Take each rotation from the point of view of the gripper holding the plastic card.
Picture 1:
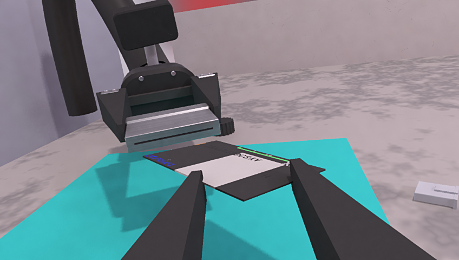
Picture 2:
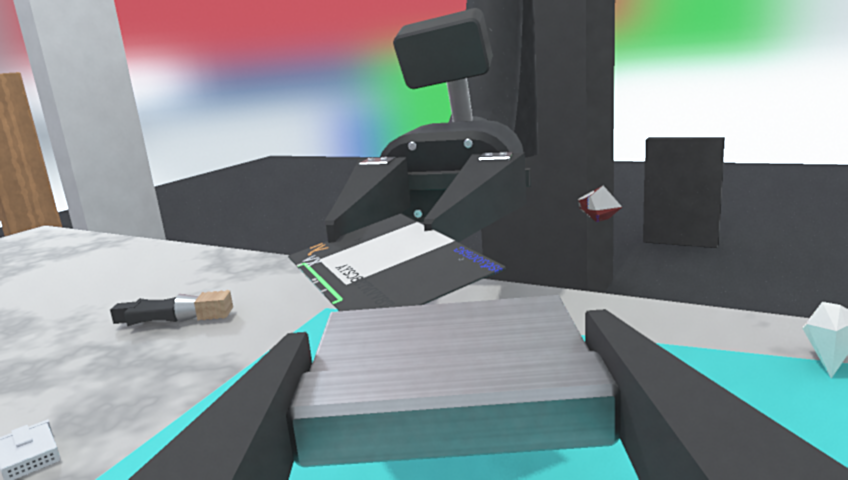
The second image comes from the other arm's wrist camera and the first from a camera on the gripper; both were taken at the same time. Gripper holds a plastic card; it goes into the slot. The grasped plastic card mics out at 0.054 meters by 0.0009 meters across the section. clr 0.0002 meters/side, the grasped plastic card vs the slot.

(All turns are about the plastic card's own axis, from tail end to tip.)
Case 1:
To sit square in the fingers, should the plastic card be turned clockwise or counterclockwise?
counterclockwise
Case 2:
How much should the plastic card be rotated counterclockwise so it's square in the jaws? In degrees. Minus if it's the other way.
8.1
